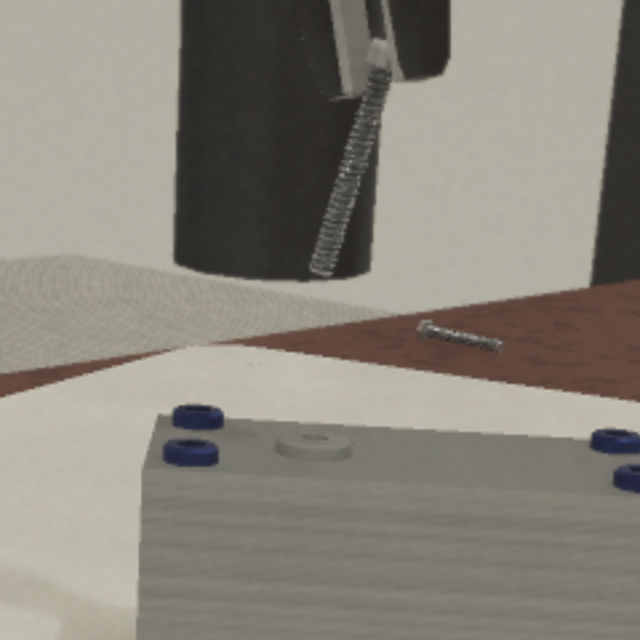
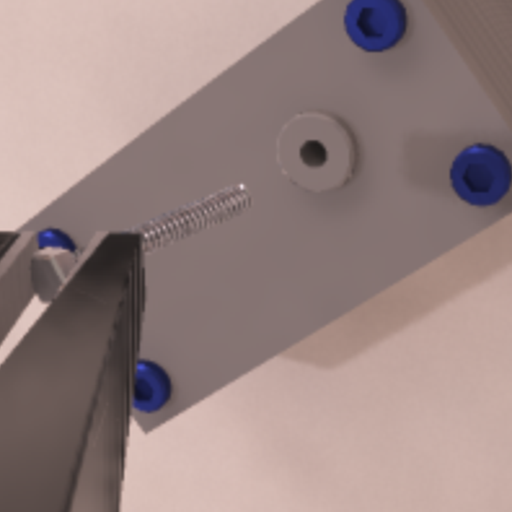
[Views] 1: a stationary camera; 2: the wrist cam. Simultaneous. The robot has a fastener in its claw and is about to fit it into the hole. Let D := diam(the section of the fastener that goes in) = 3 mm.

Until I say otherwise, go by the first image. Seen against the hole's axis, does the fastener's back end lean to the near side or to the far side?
near side
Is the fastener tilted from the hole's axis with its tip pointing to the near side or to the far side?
far side
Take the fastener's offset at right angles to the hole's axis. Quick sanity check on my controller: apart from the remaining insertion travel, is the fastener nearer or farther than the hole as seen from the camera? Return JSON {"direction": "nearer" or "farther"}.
{"direction": "nearer"}
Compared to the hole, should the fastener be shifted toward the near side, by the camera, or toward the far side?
Toward the far side, 1.1 mm.
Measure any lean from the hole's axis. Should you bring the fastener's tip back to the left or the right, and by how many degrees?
The right, 13°
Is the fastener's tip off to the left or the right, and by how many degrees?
The left, 13°
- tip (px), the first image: [320, 271]
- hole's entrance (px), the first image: [314, 437]
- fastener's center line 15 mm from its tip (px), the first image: [358, 149]
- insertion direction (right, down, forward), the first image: [-0.05, 0.92, 0.38]
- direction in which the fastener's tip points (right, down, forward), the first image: [-0.27, 0.81, 0.52]
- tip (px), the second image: [241, 197]
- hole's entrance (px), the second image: [313, 154]
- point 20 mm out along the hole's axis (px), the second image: [243, 208]
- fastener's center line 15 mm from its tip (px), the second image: [139, 241]
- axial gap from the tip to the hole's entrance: 0.0203 m
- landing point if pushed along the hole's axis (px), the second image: [313, 143]
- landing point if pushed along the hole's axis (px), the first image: [309, 439]
